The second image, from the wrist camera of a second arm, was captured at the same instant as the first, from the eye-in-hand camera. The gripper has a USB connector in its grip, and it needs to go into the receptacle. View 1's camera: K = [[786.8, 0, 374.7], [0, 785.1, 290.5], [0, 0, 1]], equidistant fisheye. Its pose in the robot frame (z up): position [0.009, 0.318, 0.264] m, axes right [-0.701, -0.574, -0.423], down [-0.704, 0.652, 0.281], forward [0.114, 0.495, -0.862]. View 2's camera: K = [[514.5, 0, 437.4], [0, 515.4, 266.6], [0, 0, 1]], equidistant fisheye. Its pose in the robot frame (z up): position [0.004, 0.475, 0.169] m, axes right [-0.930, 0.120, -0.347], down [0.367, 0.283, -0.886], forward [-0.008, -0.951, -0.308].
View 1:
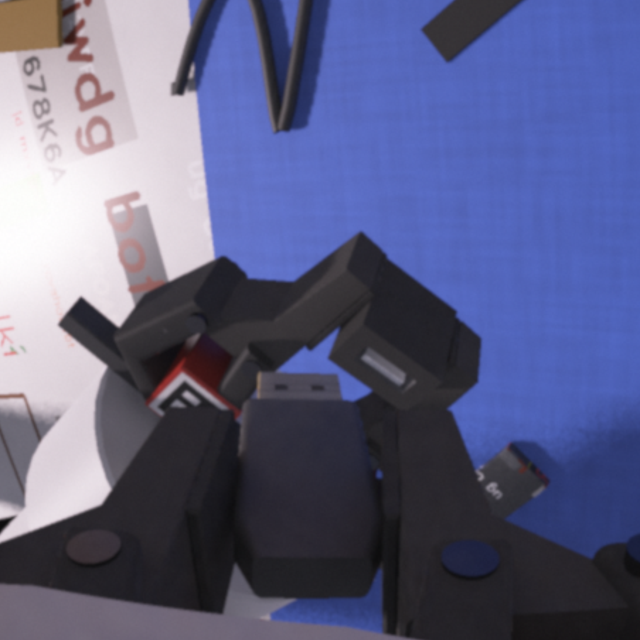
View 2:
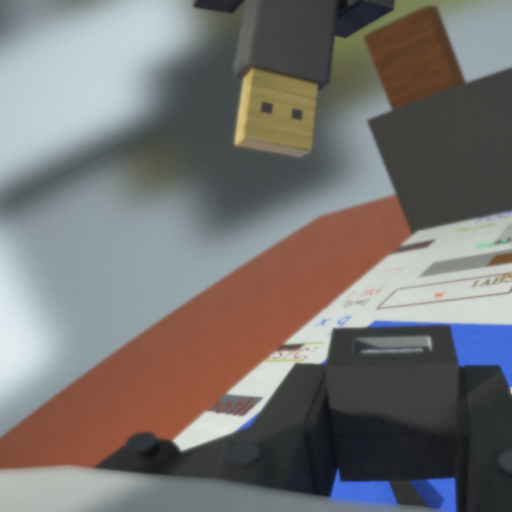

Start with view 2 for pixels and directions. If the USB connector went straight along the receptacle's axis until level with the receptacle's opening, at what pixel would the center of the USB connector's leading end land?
(288, 314)
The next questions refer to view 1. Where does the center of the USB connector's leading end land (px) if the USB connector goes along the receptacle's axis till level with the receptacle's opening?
(342, 280)
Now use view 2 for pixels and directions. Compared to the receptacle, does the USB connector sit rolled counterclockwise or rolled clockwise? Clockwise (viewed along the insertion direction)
counterclockwise
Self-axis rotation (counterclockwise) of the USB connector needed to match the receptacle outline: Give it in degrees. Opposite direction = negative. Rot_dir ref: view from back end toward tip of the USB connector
-34
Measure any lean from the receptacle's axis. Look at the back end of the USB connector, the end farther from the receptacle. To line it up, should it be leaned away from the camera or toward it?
Toward it
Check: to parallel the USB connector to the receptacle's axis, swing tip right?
yes
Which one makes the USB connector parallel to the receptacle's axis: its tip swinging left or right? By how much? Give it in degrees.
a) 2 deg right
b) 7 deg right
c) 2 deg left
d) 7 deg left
b
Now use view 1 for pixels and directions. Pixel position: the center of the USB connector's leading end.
(298, 385)
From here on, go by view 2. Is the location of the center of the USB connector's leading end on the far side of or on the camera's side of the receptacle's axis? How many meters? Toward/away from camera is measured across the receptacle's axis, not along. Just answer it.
far side, 0.014 m
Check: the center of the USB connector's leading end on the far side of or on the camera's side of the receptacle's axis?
far side
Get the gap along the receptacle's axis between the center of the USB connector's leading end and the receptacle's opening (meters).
0.029 m
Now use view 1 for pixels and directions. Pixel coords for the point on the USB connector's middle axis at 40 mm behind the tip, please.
(308, 537)
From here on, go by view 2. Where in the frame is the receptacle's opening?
(391, 344)
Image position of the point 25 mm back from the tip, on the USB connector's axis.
(291, 14)
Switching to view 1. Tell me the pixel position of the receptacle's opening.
(384, 370)
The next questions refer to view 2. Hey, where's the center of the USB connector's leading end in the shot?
(273, 148)
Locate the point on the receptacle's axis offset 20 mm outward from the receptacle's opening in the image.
(387, 220)
